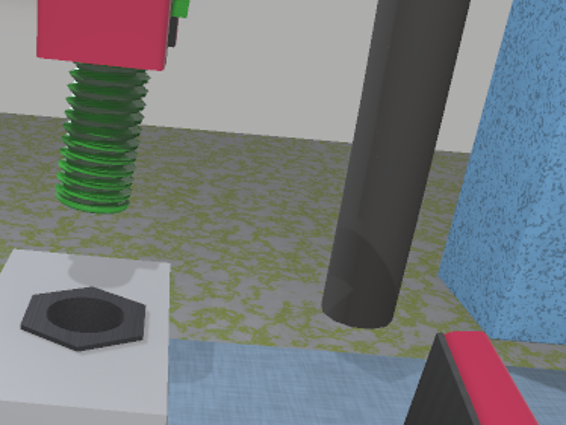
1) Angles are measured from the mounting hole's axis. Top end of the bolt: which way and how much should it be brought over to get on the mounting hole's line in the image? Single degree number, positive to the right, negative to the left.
-5°
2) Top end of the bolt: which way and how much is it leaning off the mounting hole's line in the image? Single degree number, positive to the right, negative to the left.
5°
